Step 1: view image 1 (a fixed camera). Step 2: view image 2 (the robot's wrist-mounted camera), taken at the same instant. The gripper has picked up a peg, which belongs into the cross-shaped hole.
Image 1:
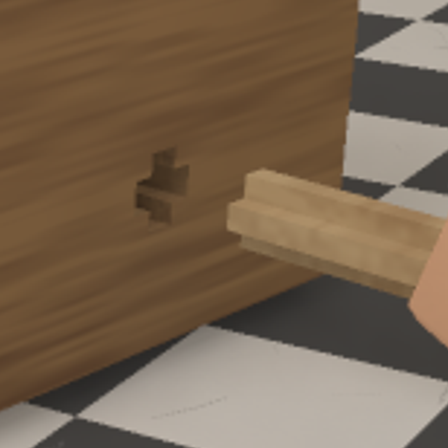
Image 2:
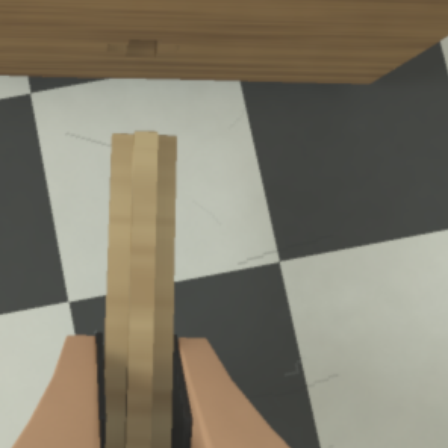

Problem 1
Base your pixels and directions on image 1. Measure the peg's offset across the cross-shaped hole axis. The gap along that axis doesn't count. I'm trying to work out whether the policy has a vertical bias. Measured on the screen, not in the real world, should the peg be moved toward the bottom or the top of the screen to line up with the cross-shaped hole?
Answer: Bottom
